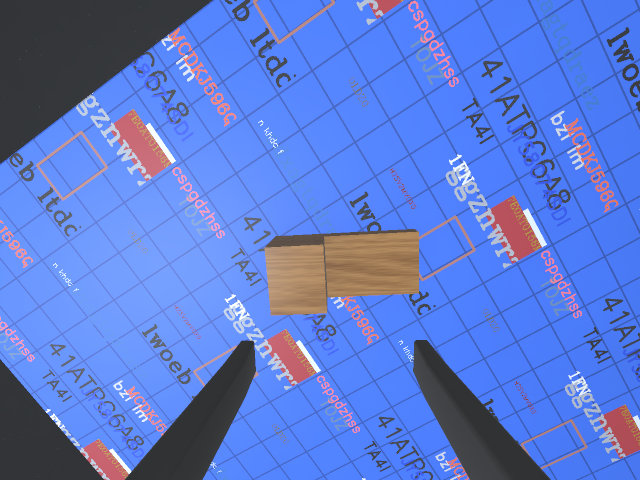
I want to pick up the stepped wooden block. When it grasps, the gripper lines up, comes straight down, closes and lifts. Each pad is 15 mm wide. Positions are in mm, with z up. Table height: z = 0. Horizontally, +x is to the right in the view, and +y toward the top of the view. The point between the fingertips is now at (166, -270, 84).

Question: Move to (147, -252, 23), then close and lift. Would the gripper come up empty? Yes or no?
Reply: No

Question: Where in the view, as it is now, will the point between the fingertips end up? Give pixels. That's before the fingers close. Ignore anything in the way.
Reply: (302, 275)

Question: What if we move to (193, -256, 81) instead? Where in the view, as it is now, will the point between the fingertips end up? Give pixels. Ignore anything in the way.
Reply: (396, 325)

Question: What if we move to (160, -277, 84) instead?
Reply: (320, 372)

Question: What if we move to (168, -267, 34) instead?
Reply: (336, 306)

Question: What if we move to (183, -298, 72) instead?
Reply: (369, 399)

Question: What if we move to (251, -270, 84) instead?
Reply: (536, 360)

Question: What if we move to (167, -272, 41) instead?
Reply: (334, 320)

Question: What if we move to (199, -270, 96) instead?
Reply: (419, 375)
